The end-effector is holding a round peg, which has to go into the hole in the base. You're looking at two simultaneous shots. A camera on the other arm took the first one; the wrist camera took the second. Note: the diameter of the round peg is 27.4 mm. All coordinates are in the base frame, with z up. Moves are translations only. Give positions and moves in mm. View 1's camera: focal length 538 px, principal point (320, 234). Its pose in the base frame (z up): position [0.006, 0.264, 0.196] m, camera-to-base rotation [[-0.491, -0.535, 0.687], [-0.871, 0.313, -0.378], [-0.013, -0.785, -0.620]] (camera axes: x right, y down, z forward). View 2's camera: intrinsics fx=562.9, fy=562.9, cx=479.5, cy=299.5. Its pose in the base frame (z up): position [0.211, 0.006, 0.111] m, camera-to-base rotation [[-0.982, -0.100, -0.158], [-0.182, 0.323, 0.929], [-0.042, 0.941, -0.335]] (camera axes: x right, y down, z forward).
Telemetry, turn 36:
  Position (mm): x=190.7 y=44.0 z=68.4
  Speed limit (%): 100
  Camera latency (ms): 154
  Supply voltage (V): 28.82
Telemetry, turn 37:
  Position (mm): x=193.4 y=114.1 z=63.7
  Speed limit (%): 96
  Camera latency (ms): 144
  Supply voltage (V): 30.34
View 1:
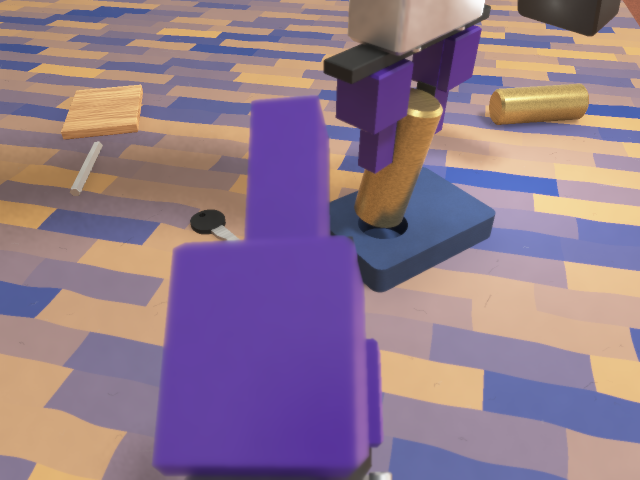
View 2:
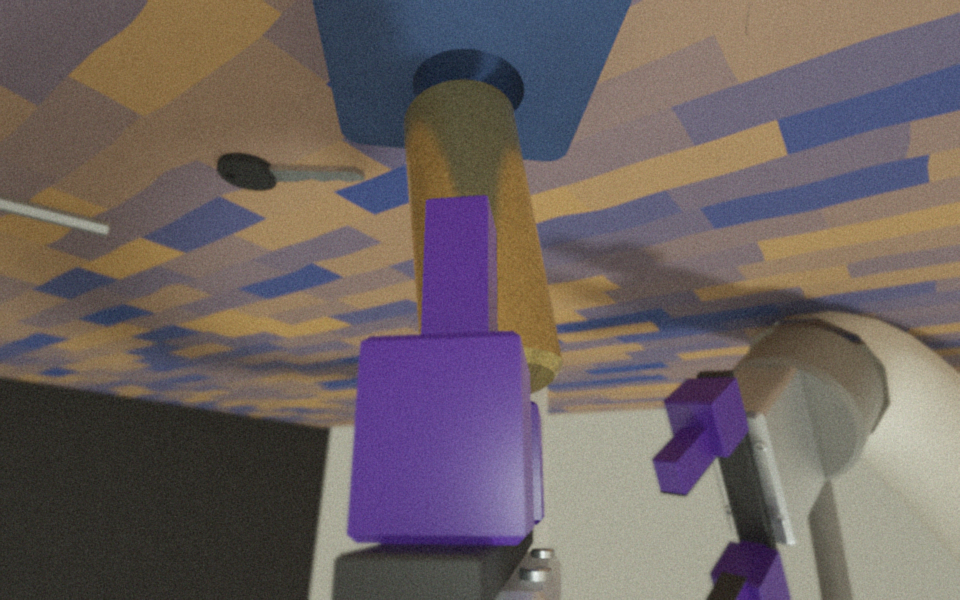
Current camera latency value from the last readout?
144 ms
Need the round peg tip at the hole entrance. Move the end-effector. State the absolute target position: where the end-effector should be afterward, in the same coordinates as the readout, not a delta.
x=191.7 y=111.4 z=57.3
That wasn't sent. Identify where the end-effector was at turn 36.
x=190.7 y=44.0 z=68.4
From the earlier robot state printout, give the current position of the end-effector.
x=193.4 y=114.1 z=63.7
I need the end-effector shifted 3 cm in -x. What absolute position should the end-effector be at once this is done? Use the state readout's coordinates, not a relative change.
x=163.4 y=114.1 z=63.7
